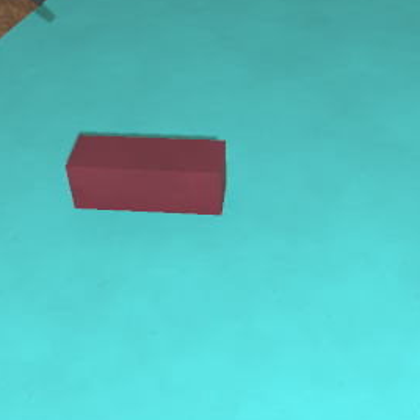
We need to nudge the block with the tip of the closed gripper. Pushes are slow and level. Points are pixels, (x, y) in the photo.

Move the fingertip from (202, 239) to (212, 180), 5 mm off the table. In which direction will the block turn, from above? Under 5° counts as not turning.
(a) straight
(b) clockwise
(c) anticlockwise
c
